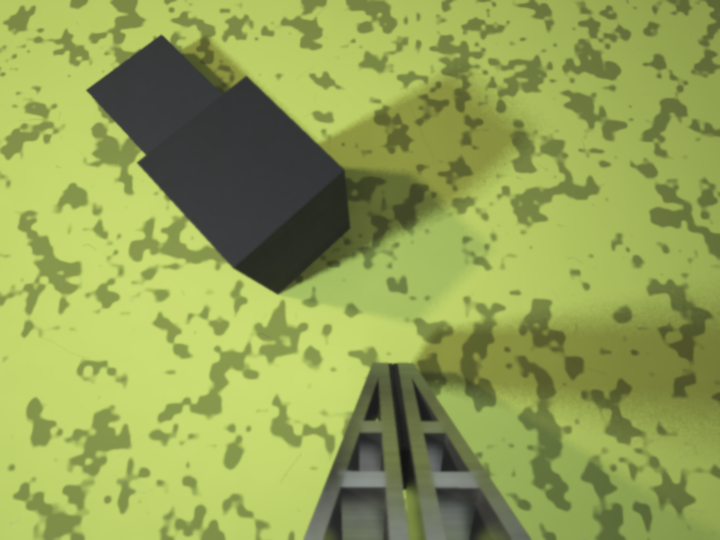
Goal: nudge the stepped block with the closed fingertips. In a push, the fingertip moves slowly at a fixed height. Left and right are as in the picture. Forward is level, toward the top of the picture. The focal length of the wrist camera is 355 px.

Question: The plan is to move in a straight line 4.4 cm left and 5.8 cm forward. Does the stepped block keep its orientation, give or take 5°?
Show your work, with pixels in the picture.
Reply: The push goes from (392, 380) to (268, 214).
In the picture, it goes mostly up.
The center of mass is at (239, 177). Projected to the push's height, it's at (245, 186).
The push's line passes through the center of mass.
Pushing up, through the center of mass, slides it with almost no turn.
Answer: Yes

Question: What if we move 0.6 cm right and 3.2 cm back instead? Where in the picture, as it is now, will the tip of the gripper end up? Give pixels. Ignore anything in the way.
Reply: (414, 490)

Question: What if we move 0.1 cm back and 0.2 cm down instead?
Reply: (391, 384)
